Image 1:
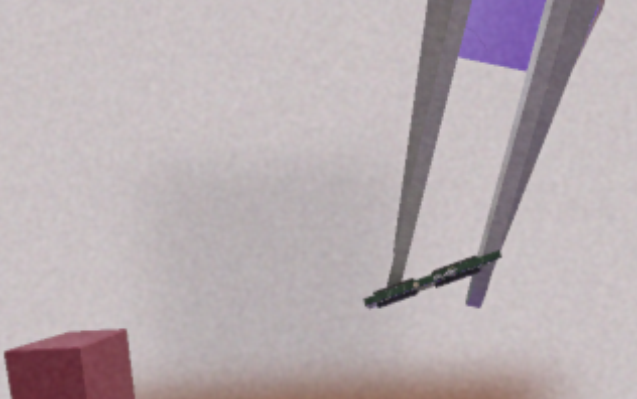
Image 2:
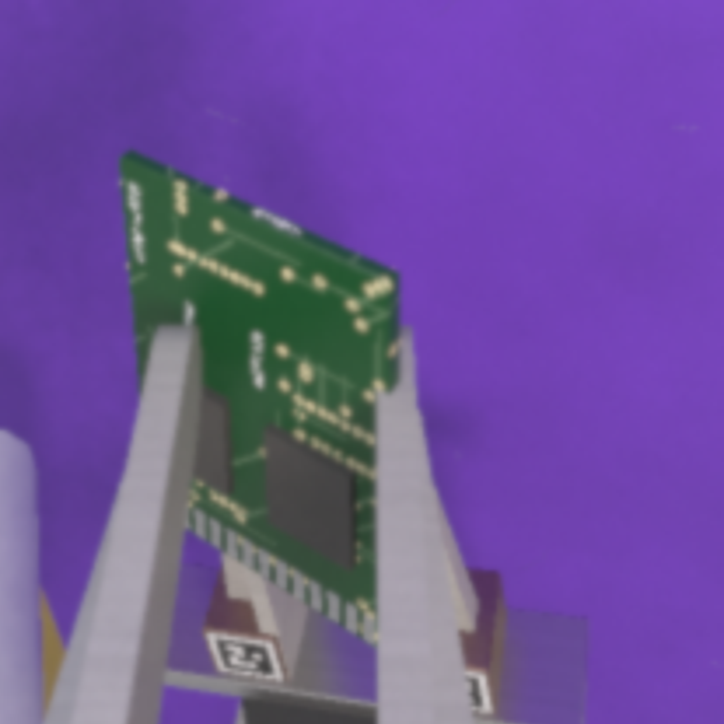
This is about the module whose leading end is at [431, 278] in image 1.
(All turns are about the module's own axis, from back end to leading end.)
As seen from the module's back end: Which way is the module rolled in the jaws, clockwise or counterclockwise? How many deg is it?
Clockwise, 32 degrees
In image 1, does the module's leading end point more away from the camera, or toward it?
Toward
